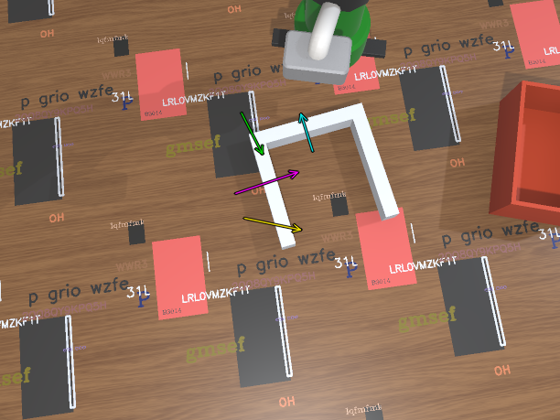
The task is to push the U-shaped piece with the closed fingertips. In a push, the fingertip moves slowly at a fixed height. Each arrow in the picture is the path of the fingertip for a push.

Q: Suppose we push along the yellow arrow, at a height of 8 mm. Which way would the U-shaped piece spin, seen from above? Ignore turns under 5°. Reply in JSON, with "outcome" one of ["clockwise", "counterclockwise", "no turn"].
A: {"outcome": "counterclockwise"}
